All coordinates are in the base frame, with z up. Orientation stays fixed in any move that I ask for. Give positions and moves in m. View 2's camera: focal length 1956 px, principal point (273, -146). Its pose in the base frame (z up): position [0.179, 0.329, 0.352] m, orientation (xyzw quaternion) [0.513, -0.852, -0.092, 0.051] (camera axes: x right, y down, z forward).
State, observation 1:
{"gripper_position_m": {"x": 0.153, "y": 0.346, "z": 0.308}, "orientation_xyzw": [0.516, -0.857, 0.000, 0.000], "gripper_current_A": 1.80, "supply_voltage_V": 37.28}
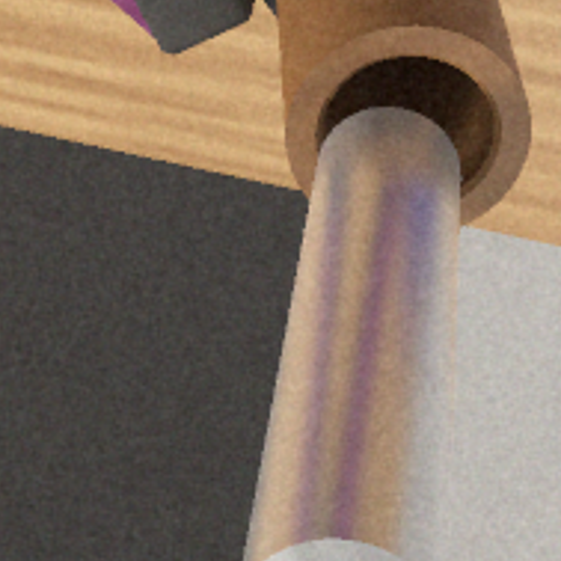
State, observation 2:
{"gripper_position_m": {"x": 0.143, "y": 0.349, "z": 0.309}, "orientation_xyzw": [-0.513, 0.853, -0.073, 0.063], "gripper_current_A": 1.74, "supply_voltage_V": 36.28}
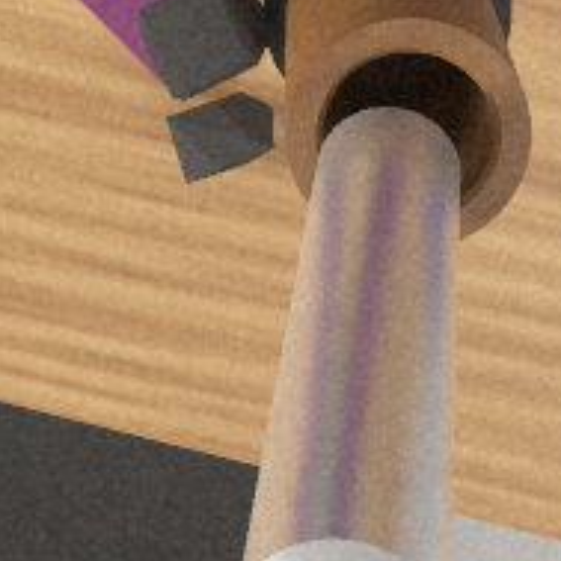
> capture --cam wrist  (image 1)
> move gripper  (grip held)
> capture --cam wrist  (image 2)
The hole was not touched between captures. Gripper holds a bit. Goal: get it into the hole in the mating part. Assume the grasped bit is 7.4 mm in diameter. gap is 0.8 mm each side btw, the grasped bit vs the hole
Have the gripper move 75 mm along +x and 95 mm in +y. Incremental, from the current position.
{"x": 0.075, "y": 0.095, "z": 0.000}

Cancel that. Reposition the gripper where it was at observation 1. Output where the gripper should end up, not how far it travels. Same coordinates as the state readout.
{"x": 0.153, "y": 0.346, "z": 0.308}
